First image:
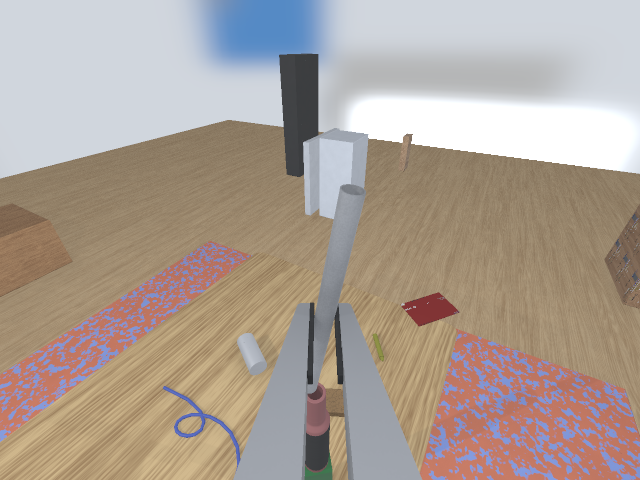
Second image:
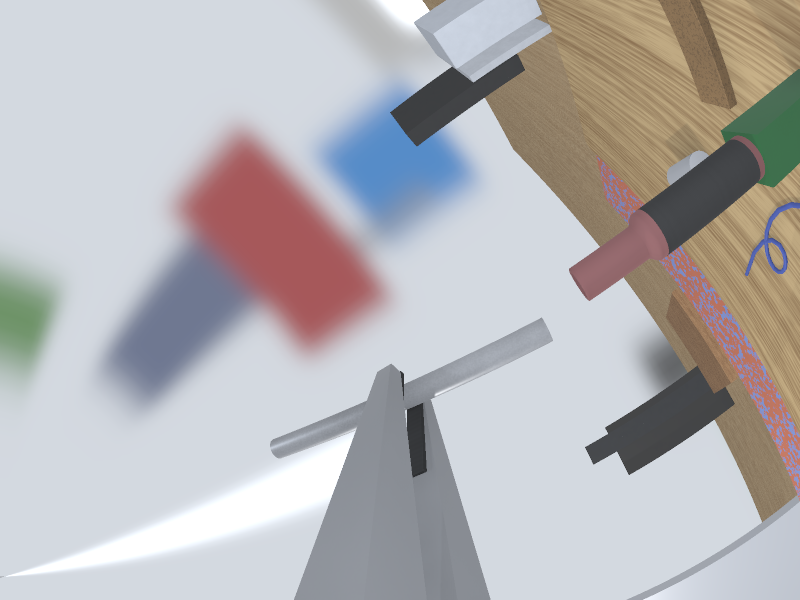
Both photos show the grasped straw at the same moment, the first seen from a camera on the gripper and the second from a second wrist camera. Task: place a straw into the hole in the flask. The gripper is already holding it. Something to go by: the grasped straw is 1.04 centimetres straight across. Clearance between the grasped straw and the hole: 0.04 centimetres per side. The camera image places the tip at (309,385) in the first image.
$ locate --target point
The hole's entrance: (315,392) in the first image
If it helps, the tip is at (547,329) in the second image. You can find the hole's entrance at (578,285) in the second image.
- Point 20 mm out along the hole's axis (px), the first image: (314,375)
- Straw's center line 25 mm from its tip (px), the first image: (314,362)
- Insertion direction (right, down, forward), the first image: [0.00, 0.84, 0.54]
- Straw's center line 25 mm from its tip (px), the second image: (491,357)
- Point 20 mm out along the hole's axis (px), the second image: (538,312)
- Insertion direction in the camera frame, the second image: [0.78, -0.55, -0.31]
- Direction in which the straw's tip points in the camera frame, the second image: [0.86, -0.45, -0.23]
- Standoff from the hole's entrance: 20 mm
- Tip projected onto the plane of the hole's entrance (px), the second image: (589,301)
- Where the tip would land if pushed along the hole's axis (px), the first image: (309,403)

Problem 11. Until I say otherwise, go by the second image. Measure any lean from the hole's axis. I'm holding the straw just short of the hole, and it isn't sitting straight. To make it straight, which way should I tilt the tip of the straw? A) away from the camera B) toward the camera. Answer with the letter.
B

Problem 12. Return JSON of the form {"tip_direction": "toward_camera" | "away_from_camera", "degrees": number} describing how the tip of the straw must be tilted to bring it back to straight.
{"tip_direction": "toward_camera", "degrees": 6}

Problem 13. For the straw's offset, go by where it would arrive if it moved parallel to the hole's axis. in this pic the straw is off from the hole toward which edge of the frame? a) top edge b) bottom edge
b

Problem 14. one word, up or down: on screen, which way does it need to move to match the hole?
up

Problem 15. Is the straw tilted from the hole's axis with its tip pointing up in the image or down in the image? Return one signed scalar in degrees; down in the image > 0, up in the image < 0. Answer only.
6

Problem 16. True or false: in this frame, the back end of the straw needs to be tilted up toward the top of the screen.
False

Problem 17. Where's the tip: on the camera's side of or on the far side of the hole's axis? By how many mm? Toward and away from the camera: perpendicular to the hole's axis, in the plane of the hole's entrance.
4 mm to the camera's side

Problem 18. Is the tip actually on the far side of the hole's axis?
No
